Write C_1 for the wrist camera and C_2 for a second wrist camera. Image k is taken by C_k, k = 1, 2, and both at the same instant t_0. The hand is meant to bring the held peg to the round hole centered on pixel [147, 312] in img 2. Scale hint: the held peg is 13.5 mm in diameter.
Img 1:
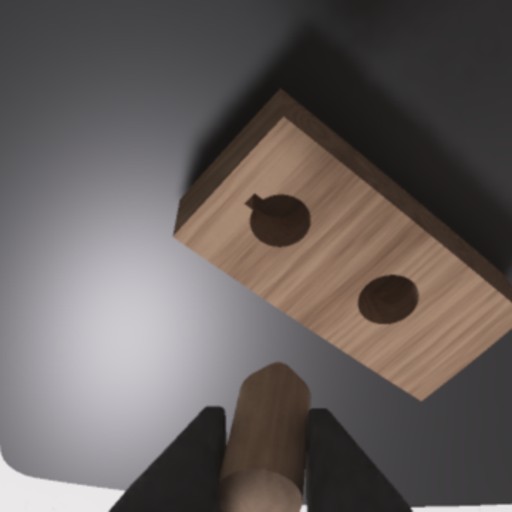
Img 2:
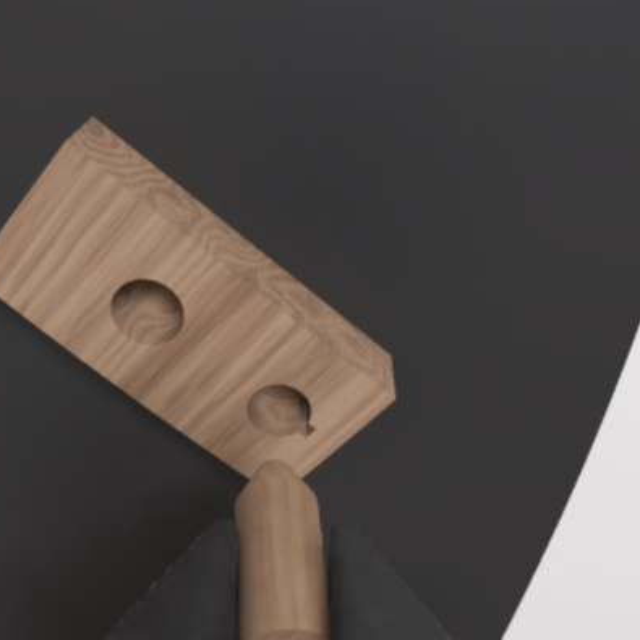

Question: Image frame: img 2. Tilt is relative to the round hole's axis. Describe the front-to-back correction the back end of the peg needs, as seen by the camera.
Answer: Leaning toward the camera

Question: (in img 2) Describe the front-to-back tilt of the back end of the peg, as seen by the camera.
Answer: Leaning away from the camera

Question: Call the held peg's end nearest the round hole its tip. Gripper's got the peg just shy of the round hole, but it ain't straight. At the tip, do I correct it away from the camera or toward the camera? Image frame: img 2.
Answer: Away

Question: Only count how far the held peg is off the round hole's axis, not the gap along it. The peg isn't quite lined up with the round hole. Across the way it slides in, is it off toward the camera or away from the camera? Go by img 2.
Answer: away

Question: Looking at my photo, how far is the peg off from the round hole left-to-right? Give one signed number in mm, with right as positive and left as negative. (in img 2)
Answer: +30.5 mm

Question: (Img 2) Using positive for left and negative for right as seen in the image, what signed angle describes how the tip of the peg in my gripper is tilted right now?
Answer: 9°

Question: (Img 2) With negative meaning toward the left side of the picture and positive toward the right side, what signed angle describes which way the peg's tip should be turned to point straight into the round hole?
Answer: +9°
